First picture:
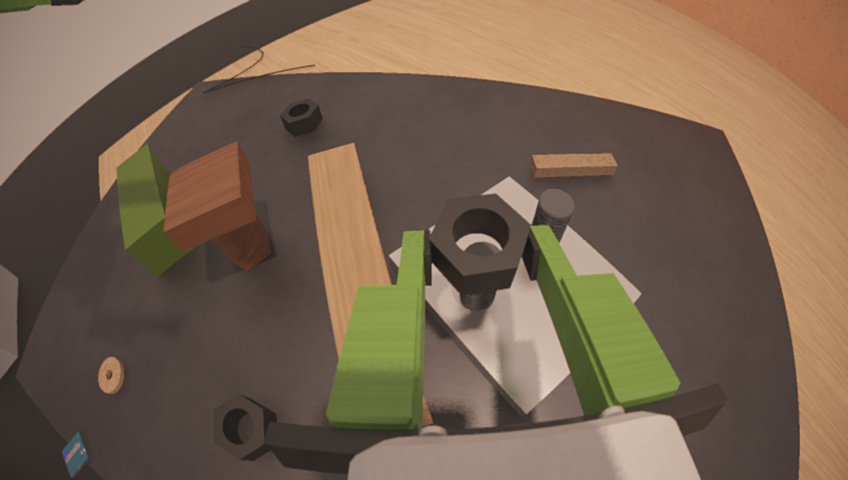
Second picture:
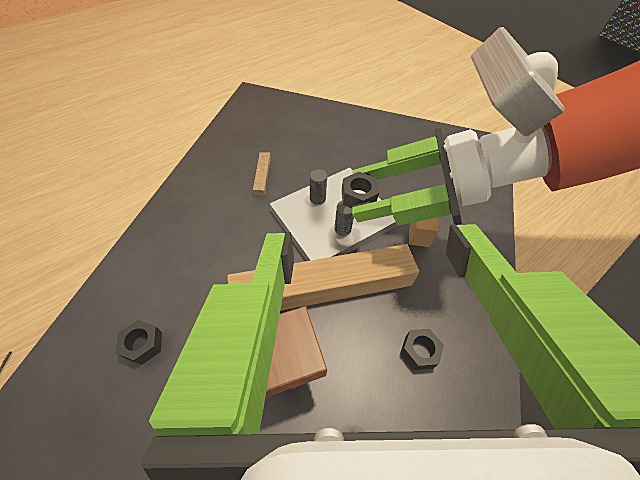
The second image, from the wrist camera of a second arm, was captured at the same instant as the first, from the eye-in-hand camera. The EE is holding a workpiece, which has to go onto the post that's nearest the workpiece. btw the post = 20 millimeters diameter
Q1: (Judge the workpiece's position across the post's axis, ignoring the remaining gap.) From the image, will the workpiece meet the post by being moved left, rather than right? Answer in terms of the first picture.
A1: No
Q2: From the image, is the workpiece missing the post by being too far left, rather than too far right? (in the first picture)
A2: Yes
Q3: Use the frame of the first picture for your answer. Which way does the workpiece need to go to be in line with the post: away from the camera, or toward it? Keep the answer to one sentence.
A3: It needs to go away from the camera.
